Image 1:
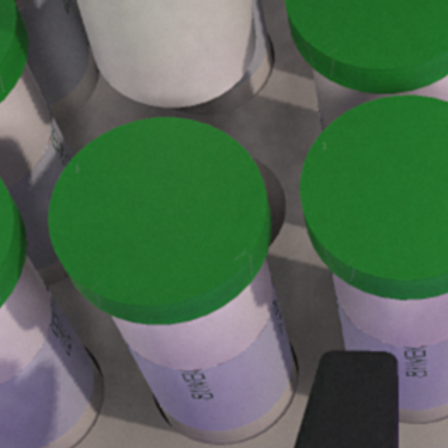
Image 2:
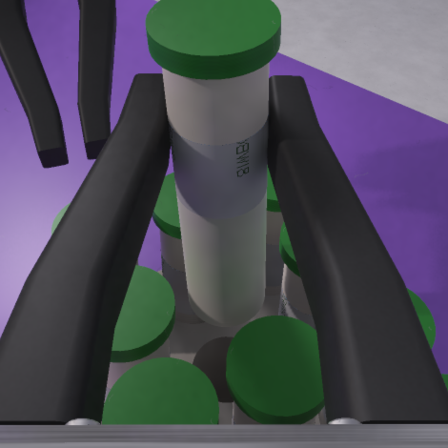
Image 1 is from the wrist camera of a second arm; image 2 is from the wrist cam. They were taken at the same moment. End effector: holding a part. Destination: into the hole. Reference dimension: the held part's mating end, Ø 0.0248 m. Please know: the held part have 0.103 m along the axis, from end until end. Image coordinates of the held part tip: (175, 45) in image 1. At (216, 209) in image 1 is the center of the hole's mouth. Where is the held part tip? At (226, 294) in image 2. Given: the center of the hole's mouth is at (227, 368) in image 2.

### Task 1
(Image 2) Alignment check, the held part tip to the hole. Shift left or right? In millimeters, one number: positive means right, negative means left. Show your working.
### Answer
Tip at (226, 294), hole at (227, 368)
Gap along the axis ≈ 46.7 mm
Pushed straight in, it lands at (224, 372)
Its miss has a component of 2.7 px left
Scale that way ≈ 2.7 px/mm
Offset = 2.7 / 2.7 = 1.0 mm
Answer: 1.0
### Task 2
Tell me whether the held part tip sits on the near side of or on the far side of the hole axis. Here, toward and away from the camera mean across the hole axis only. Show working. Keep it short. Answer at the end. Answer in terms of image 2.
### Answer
Image 2: tip at (226, 294), hole at (227, 368)
Image 1: tip at (175, 45), hole at (216, 209)
Let g be the gap along the axis, d the offset away from image 2's camera, and s the offset to the right in image 2
s ≈ -1.0 mm
In image 2 it looks 22.1 mm out along the axis: 0.5 g + 0.86 d = 22.1
In image 1 it looks 25.6 mm out along the axis: 0.54 g - 0.67 d + 0.51 s = 25.6
Solving: g = 46.6 mm, d = -1.4 mm
Answer: near side
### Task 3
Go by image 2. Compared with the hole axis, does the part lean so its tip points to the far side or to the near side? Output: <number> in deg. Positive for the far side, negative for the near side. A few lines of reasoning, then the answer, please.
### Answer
If it were straight, the part would be seen about 36° from end-on
It's seen about 34° from end-on
Its top leans 36 - 34 = 2° to the near side, so its tip points to the far side
Answer: 2
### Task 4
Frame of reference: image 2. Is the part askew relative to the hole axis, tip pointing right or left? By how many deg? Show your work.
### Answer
Tip at (226, 294)
50 mm back along its center line: (221, 186)
If it were straight, that would be at (230, 181)
The difference has a component of 8.5 px left
At about 3.65 px/mm, that's 8.5 / 3.65 = 2.3 mm
Its top leans asin(2.3 / 50) = 3° that way, so its tip points right
Answer: right, 3 deg
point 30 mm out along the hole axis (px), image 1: (186, 115)
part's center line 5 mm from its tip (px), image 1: (171, 23)
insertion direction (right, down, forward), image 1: [-0.01, 0.37, 0.93]
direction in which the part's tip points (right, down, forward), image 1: [-0.07, 0.39, 0.92]
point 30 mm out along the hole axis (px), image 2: (228, 320)
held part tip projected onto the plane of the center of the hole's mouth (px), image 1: (224, 203)
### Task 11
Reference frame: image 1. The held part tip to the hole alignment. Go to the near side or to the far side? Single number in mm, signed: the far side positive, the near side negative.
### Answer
-0.7
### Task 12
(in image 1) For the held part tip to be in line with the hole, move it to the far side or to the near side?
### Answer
near side
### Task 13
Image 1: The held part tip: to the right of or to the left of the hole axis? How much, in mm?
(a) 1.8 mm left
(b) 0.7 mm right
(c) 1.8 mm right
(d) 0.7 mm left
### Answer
c
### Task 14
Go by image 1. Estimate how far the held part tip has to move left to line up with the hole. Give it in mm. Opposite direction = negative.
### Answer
1.8
